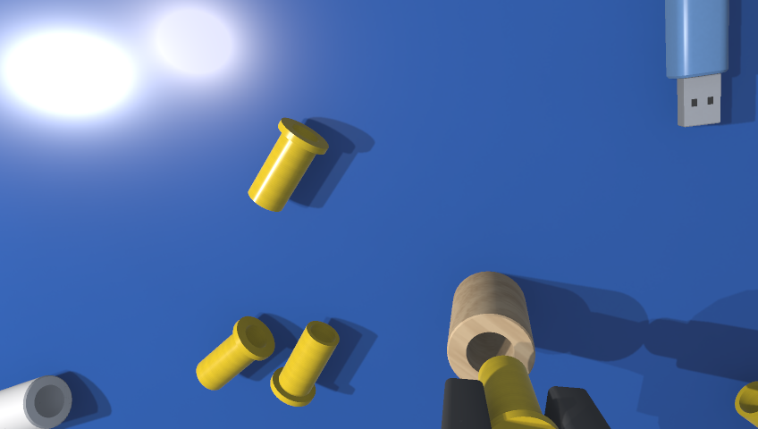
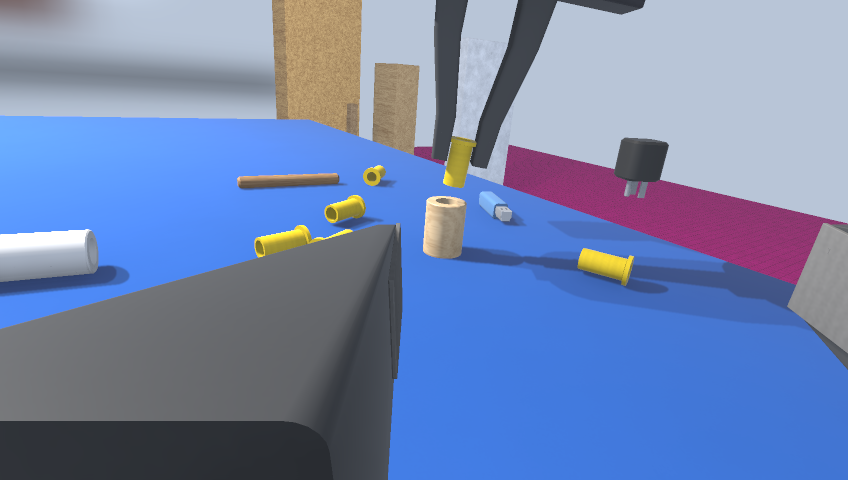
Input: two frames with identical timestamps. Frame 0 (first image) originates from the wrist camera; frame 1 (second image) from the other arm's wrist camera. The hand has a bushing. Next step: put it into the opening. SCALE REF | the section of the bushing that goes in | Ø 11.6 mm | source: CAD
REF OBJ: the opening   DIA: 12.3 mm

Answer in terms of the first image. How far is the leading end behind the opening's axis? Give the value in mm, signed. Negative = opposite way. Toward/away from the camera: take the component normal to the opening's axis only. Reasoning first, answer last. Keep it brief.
The first image: leading end at (502, 377), opening at (490, 354)
The second image: leading end at (453, 184), opening at (446, 201)
Let g be the gap along the axis, d the offset away from the first image's camera, and s the offset to the right in the first image
s ≈ 2.7 mm
In the first image it looks 5.2 mm out along the axis: 0.5 g + 0.87 d - 0.02 s = 5.2
In the second image it looks 9.2 mm out along the axis: 0.97 g - 0.25 d + 0.05 s = 9.2
Solving: g = 9.5 mm, d = 0.6 mm
Answer: 0.6
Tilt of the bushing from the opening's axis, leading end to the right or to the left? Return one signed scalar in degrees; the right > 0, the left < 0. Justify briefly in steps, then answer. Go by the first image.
Leading end at (502, 377)
10 mm back along its center line: (510, 403)
If it were straight, that would be at (504, 402)
The difference has a component of 5.3 px to the right
At about 4.74 px/mm, that's 5.3 / 4.74 = 1.1 mm
Its tail end leans asin(1.1 / 10) = 6° that way, so its leading end points to the left
Answer: -6
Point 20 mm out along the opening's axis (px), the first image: (491, 401)
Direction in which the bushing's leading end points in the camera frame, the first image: [0.08, -0.27, 0.96]
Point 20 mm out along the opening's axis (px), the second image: (450, 165)
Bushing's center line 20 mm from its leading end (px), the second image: (461, 148)
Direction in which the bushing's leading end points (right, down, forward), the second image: [-0.19, 0.92, 0.35]
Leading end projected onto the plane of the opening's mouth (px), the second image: (451, 201)
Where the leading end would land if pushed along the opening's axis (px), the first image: (501, 356)
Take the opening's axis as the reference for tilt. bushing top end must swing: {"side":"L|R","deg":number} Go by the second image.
{"side":"L","deg":7}
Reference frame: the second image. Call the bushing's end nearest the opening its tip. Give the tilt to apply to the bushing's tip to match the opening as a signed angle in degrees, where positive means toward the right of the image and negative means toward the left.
+7°
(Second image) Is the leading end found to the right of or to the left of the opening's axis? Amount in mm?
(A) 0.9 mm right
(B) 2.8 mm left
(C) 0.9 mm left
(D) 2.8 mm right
D
